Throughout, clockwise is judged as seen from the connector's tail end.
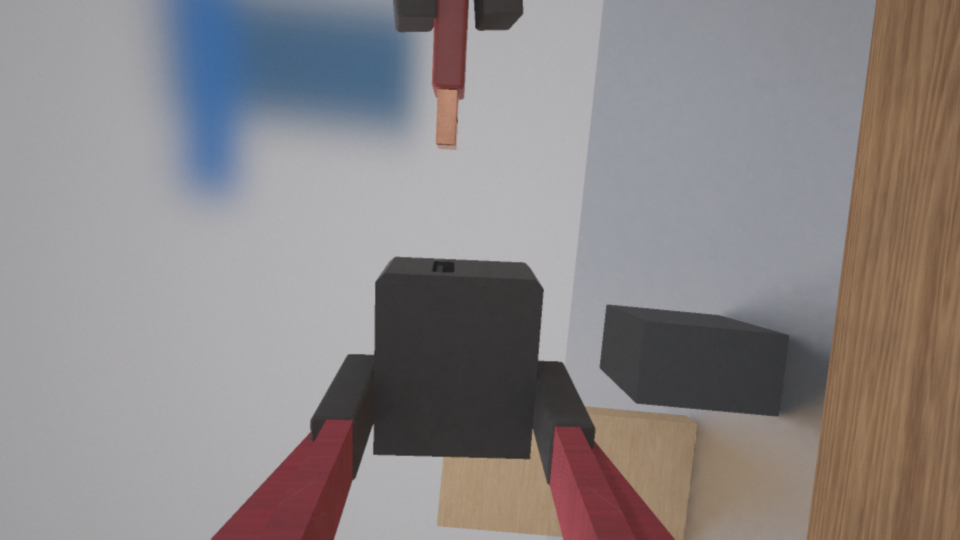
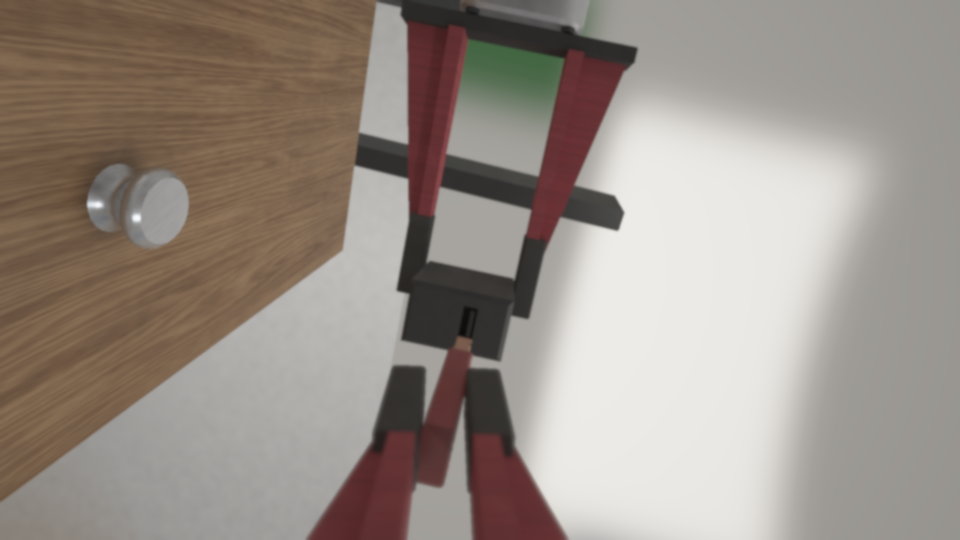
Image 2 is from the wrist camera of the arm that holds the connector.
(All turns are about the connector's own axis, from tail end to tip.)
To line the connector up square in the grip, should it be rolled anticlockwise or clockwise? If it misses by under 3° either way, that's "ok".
Anticlockwise
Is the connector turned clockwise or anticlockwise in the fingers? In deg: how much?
Clockwise, 8°
